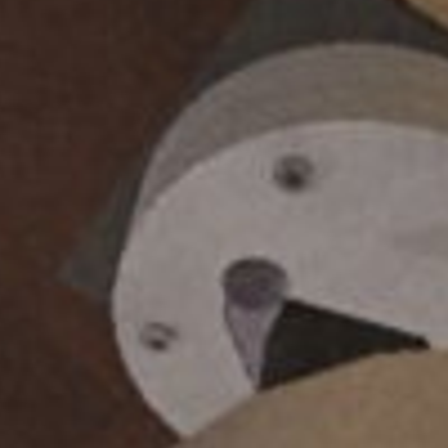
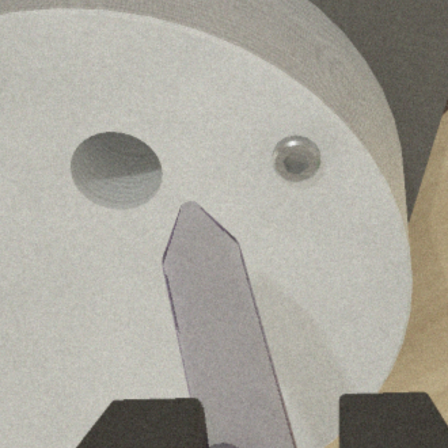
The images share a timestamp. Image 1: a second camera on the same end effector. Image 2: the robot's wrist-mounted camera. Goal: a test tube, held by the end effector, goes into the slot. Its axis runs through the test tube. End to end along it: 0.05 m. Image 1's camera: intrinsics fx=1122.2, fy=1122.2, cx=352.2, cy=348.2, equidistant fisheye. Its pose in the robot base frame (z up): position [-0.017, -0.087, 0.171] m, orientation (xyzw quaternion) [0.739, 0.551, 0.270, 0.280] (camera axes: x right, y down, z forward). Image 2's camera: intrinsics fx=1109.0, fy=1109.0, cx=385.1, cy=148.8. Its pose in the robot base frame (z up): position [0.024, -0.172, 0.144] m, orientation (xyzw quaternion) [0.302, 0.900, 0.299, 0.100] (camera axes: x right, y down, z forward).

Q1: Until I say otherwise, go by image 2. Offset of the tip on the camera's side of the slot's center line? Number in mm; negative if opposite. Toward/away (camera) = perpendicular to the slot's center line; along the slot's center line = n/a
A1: 8.8

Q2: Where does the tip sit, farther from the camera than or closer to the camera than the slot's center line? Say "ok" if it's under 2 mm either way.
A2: closer

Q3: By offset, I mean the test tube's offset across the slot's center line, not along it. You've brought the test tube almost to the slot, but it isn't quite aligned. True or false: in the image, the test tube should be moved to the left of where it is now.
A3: True

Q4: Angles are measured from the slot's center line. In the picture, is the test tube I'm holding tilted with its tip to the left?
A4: Yes

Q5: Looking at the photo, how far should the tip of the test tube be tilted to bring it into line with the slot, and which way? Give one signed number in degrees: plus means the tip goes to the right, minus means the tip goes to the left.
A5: 19°

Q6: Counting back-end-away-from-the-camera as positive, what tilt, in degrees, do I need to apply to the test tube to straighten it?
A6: -7 degrees

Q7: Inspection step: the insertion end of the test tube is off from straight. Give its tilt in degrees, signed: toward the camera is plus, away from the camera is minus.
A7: 7°
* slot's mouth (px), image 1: (255, 285)
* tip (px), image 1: (241, 286)
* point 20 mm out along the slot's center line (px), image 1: (246, 364)
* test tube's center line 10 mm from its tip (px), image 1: (256, 318)
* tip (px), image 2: (189, 207)
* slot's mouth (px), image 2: (116, 171)
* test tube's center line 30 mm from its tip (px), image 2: (243, 424)
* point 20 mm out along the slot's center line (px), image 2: (84, 262)
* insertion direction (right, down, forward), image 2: [-0.03, -0.50, 0.87]
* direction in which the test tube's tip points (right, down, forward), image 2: [-0.29, -0.65, 0.70]
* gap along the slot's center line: 16.9 mm
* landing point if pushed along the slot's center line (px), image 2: (205, 135)
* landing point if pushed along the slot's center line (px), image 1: (250, 221)

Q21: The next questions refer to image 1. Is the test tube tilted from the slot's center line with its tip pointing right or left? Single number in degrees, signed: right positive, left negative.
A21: -16

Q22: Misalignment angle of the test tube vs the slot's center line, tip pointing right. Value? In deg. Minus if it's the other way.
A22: -16
